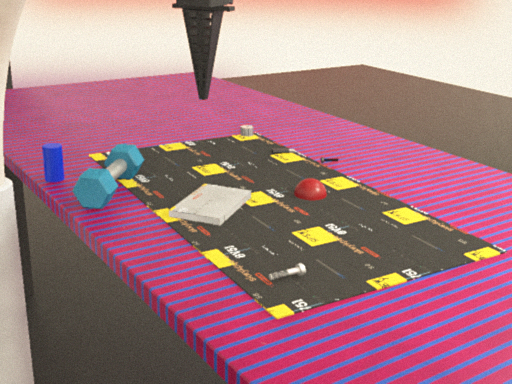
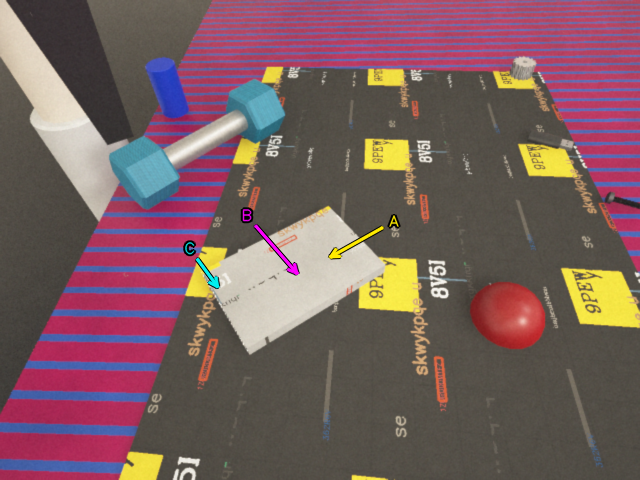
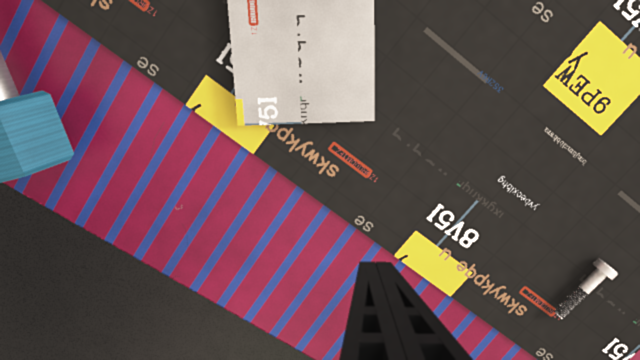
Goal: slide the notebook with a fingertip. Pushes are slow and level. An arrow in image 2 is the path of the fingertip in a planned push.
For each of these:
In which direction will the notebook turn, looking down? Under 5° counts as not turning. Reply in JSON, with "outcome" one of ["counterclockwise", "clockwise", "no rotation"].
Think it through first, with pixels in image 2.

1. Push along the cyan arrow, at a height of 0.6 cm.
Center of mass: [293, 271]
Path: [197, 259] to [217, 286]
Looking along the push, its line passes 5.8 cm right of the center of mass.
Pushing on the right turns it counterclockwise.
Answer: {"outcome": "counterclockwise"}
